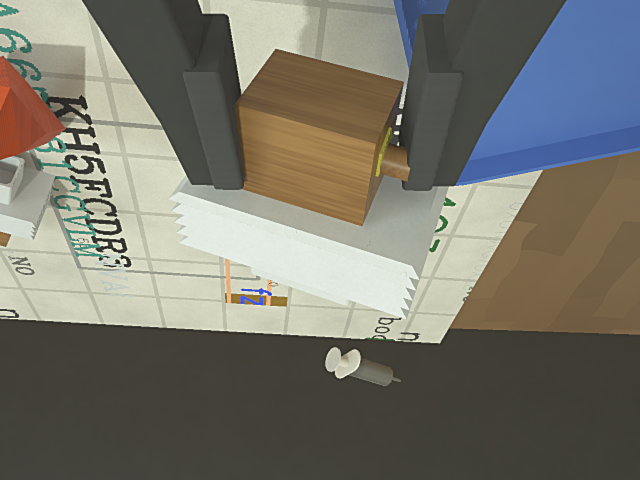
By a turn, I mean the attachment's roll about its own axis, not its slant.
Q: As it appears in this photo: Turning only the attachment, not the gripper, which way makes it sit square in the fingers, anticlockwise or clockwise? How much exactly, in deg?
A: anticlockwise, 20°
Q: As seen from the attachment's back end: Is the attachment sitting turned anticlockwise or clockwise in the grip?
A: clockwise
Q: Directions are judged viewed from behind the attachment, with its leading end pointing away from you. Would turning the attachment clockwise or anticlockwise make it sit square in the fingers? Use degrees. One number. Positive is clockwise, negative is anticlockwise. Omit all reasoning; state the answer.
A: -20
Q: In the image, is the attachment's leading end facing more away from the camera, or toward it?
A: away
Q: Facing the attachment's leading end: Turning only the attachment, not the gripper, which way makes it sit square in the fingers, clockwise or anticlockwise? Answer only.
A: clockwise
